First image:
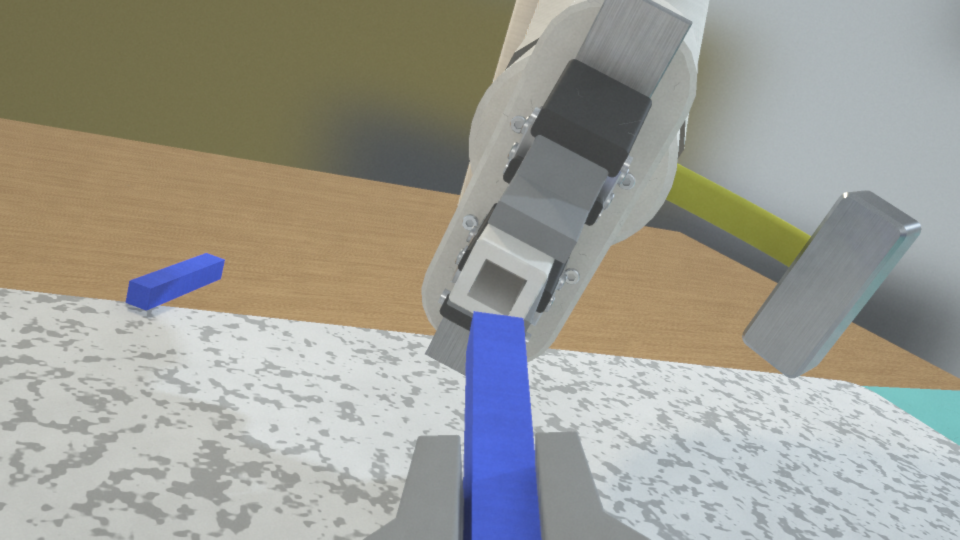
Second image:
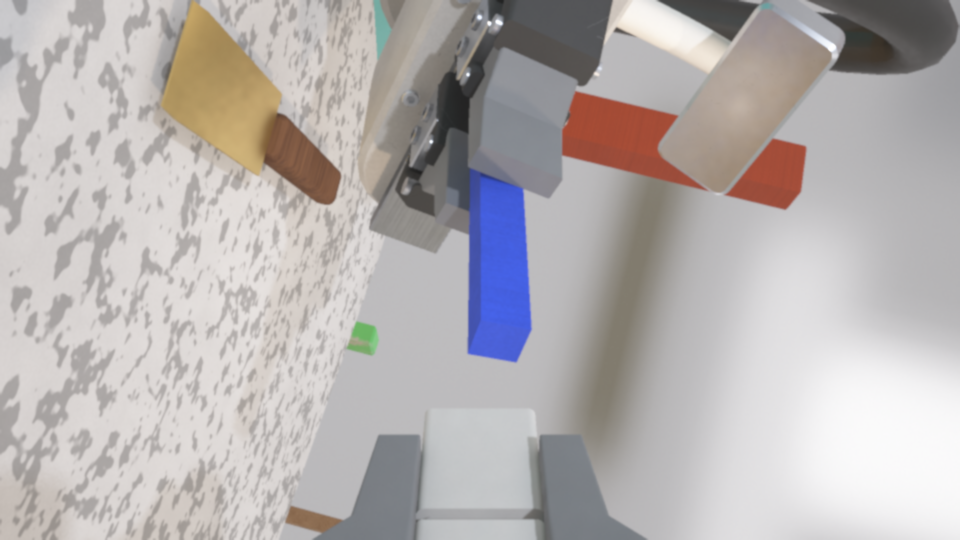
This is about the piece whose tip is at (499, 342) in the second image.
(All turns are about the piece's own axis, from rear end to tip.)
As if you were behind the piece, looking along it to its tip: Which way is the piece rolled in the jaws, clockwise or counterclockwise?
Clockwise
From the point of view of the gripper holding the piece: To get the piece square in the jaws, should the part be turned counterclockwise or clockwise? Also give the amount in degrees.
Counterclockwise, 11°
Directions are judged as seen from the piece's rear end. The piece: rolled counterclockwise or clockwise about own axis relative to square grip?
Clockwise
